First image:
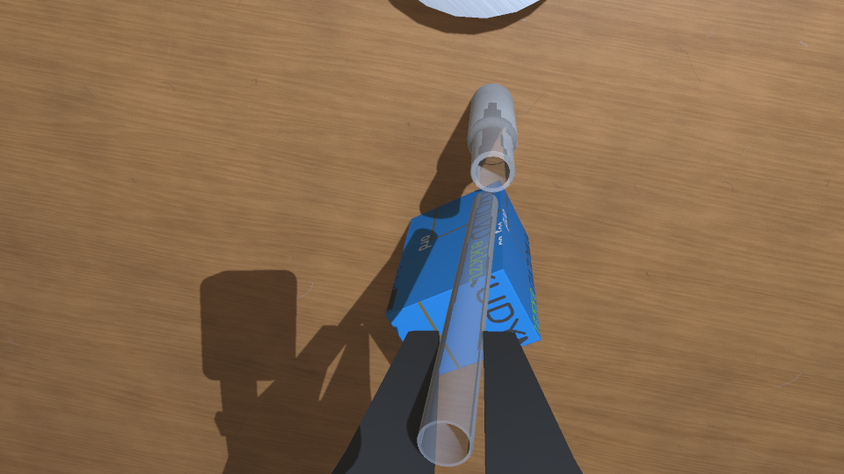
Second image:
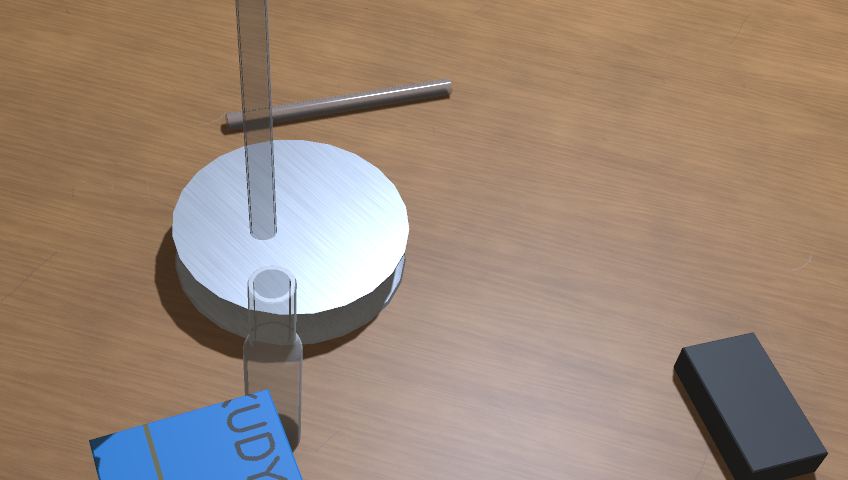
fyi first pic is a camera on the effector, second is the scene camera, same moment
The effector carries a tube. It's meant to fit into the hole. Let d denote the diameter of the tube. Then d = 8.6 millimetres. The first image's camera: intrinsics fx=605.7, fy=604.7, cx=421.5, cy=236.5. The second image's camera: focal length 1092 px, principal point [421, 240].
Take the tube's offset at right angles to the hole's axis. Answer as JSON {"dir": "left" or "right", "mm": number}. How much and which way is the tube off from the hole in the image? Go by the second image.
{"dir": "left", "mm": 2.6}
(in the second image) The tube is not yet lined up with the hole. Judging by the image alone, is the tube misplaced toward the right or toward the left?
Toward the left
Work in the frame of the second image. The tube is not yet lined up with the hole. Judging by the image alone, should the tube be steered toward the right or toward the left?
Toward the right
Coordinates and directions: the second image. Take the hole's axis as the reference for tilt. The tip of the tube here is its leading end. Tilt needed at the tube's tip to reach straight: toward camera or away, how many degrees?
Away, 7°
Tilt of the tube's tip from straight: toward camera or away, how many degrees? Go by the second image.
Toward, 7°
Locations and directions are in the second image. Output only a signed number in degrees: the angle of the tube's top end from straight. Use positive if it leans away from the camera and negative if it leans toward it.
7
